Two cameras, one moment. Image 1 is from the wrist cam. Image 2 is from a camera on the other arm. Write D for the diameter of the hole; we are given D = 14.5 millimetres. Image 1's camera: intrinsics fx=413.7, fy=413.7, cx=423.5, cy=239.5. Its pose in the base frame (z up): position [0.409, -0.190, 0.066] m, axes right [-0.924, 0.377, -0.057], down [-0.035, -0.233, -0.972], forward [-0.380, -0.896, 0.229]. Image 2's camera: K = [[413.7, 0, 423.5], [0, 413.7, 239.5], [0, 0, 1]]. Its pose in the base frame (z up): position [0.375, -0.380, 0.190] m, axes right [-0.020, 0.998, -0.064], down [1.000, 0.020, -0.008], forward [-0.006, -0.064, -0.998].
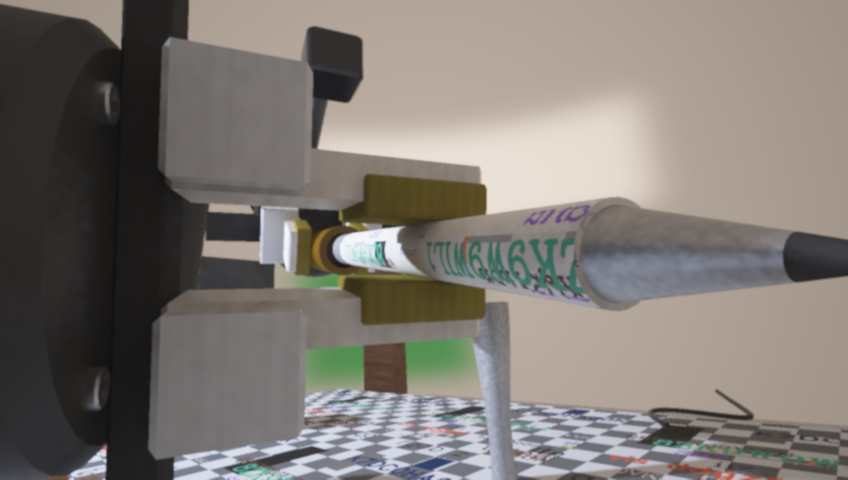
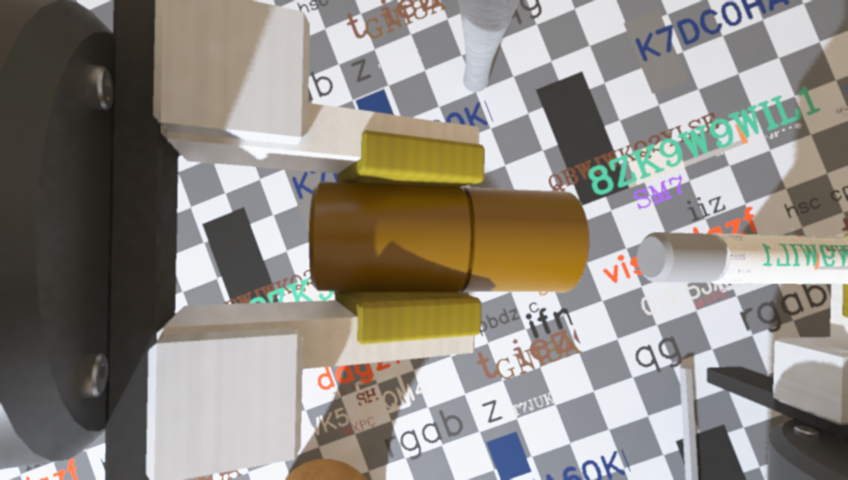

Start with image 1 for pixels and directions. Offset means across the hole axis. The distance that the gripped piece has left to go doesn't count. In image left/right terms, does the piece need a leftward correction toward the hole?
No
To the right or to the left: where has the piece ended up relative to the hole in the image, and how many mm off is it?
To the left, 2.9 mm
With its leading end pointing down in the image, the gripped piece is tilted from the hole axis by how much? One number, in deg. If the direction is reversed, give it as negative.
0
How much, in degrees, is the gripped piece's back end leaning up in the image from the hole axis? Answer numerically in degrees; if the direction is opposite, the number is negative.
0
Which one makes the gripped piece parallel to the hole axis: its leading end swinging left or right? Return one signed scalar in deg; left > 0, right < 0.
0
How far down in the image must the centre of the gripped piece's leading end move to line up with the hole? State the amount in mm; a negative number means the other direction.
0.6
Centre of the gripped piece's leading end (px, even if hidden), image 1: (347, 248)
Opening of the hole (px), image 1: (344, 250)
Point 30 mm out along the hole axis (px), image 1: (361, 250)
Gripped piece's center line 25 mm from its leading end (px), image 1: (364, 249)
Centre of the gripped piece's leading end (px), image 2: (650, 257)
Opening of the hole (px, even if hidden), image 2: (563, 241)
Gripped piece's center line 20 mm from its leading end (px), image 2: (732, 258)
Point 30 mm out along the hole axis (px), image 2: (693, 244)
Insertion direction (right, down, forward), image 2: [-0.99, -0.02, -0.15]
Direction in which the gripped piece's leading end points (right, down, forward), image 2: [-0.99, -0.02, -0.15]
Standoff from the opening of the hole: 19.5 mm
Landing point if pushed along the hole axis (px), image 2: (564, 255)
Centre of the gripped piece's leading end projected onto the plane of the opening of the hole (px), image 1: (337, 249)
